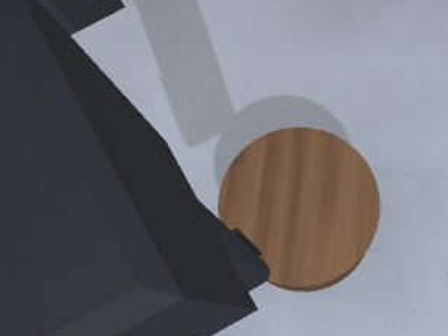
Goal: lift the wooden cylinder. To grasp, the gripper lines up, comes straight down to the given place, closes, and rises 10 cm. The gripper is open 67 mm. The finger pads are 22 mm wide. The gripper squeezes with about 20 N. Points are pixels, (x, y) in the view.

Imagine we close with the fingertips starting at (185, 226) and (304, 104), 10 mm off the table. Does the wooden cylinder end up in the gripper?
No
